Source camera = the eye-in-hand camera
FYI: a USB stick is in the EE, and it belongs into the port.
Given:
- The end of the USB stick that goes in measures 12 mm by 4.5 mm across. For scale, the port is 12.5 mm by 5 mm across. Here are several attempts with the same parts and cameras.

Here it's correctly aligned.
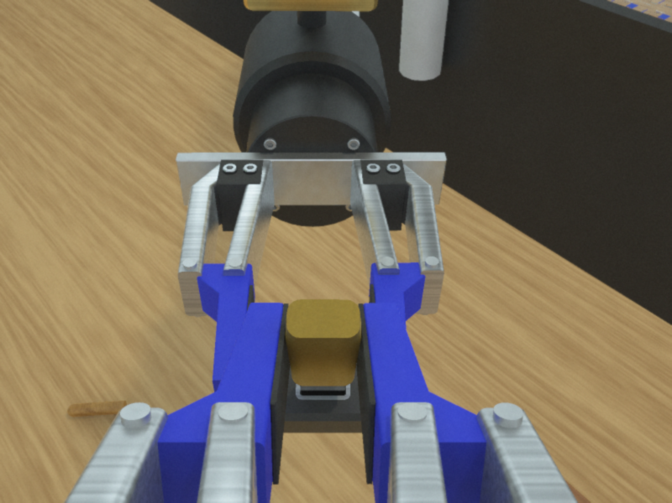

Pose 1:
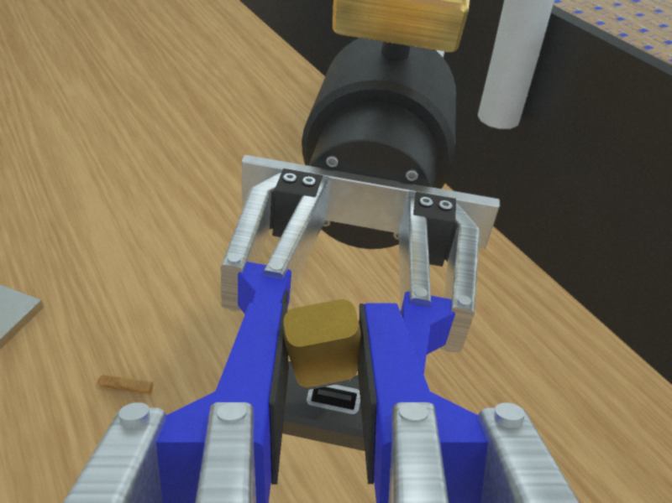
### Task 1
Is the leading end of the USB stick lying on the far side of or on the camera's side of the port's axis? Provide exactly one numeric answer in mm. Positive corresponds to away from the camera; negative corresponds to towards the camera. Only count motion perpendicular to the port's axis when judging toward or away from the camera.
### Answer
2
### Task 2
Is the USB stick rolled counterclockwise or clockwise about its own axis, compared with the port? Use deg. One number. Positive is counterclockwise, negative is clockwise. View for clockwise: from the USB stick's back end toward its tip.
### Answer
23
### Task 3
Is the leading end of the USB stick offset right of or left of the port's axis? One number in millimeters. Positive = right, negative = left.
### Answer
-2

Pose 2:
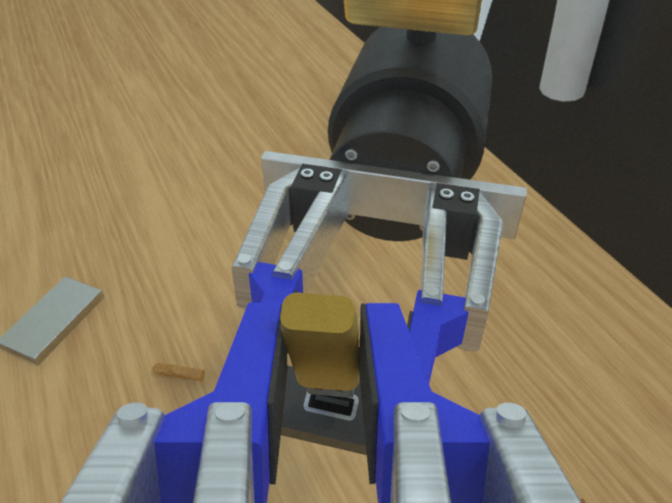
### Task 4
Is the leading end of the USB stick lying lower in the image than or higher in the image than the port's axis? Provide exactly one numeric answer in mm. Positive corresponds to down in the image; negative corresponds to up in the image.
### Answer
-1
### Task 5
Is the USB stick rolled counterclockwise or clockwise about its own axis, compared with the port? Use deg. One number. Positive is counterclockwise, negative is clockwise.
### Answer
8
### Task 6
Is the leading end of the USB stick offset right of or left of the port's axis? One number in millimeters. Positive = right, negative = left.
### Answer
1

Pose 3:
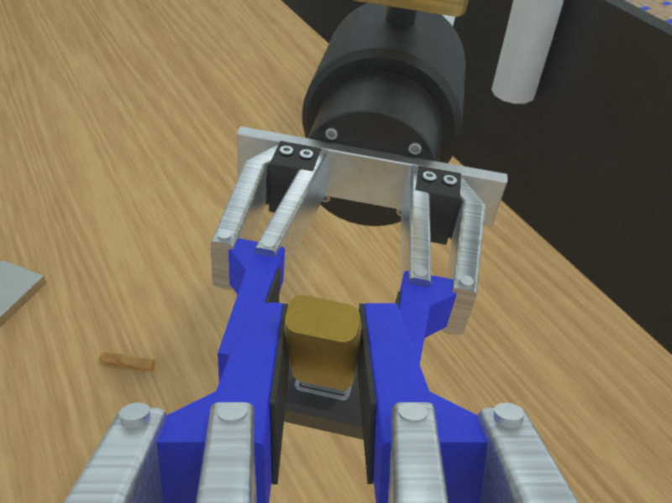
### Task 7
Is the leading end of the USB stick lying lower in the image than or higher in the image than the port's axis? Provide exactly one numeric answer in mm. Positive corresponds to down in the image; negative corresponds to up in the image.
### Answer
0
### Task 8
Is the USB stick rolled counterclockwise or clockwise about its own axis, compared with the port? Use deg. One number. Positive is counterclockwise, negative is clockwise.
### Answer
0
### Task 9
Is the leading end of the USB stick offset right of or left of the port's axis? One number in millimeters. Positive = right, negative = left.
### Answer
0

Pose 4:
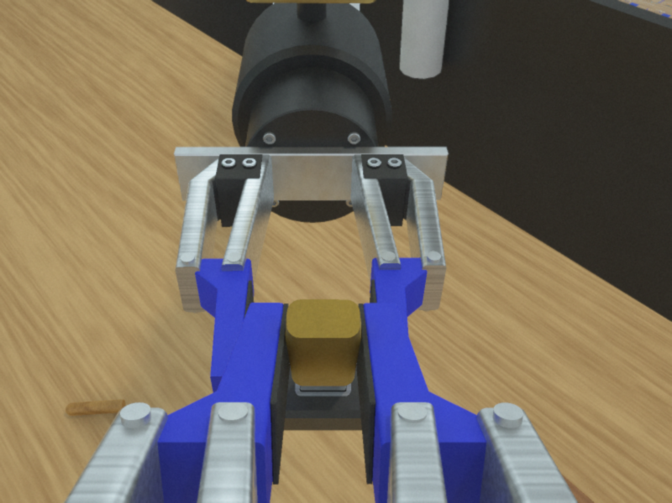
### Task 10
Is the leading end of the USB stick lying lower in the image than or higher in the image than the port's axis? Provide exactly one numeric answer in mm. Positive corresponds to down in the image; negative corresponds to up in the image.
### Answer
0
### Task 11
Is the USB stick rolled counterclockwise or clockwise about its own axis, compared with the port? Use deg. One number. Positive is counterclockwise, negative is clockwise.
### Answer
0
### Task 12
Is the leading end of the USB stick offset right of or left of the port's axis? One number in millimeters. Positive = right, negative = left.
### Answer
0

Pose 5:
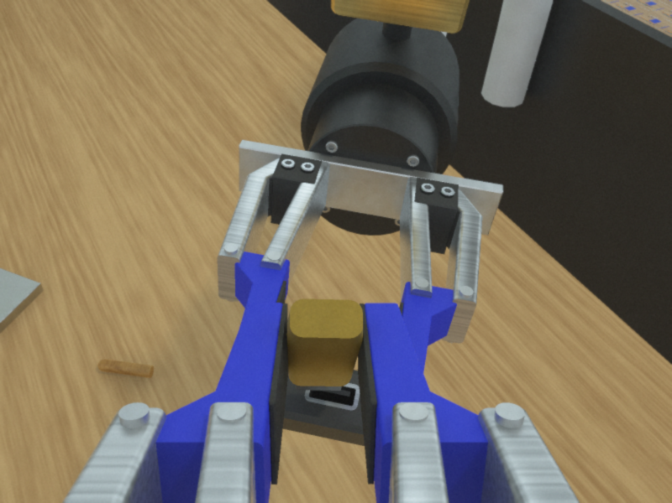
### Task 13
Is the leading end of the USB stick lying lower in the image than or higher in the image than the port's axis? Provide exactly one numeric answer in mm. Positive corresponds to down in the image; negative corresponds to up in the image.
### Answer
-1
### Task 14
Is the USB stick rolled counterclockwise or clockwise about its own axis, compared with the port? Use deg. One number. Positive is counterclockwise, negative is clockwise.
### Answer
11
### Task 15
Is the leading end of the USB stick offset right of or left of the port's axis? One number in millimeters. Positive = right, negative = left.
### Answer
-4

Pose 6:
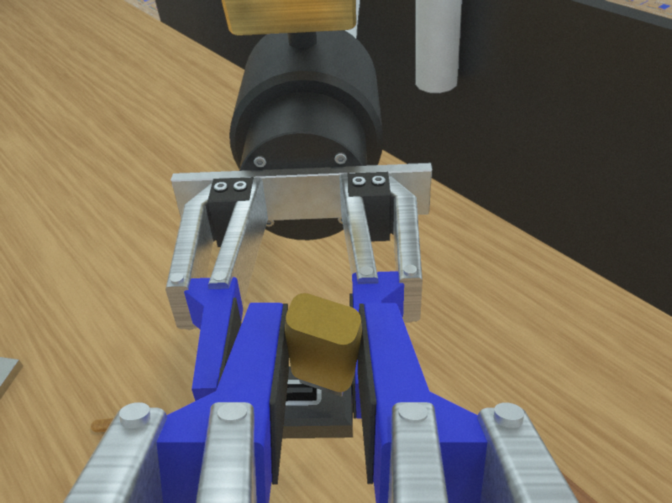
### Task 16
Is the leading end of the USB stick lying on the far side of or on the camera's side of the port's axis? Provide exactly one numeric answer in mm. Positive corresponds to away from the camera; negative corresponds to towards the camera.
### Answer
-3
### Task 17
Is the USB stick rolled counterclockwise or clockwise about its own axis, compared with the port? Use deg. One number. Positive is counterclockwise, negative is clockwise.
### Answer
-19
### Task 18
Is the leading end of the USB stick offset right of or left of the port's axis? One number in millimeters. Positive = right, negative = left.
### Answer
8

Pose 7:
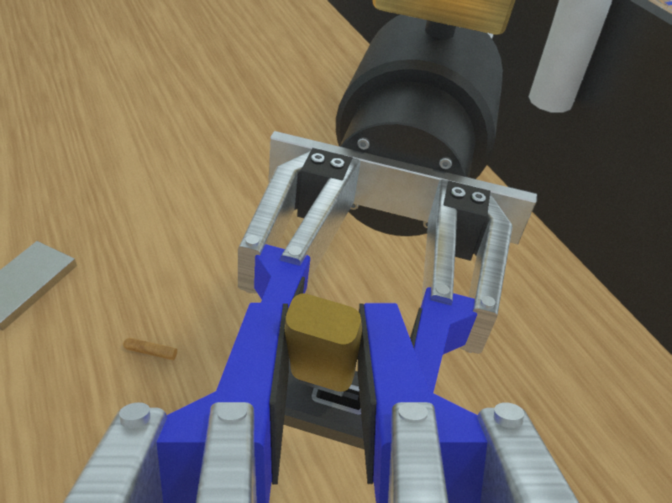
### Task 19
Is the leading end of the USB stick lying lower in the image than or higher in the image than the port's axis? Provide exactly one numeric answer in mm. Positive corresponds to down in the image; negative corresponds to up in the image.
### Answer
-2
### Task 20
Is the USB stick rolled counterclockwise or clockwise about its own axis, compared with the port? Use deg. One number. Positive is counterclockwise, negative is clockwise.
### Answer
-1
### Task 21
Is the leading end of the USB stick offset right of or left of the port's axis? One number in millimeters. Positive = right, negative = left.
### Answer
-5
